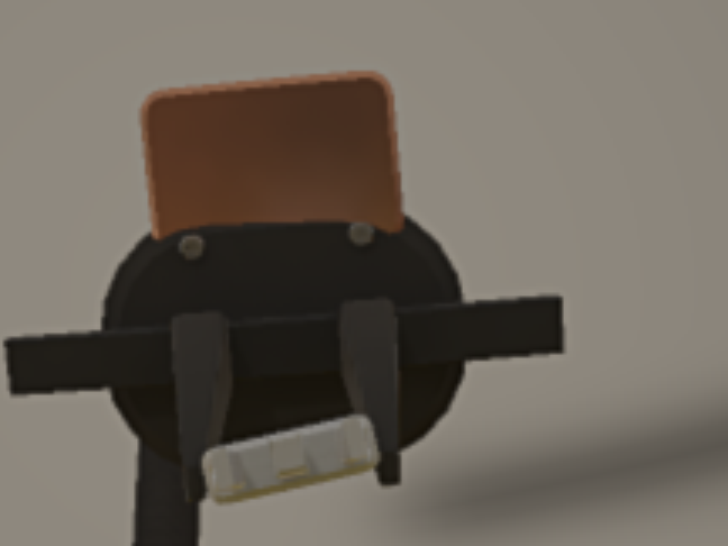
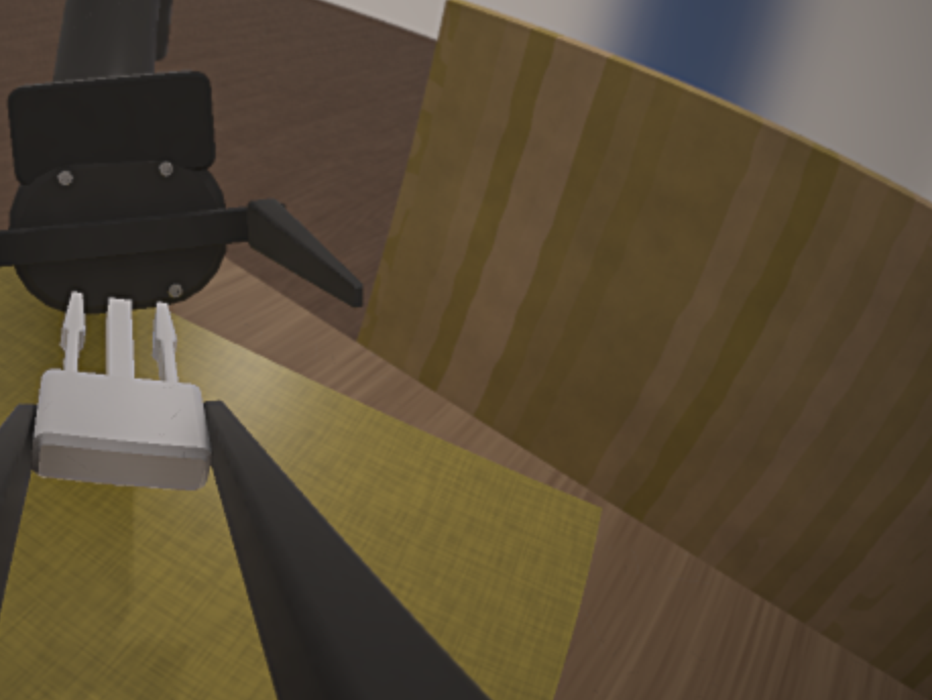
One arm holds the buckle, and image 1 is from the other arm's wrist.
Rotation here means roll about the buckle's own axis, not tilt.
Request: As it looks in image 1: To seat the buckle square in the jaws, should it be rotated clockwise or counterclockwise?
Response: Clockwise
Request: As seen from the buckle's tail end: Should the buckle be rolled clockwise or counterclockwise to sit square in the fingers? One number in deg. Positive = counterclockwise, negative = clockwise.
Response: 9
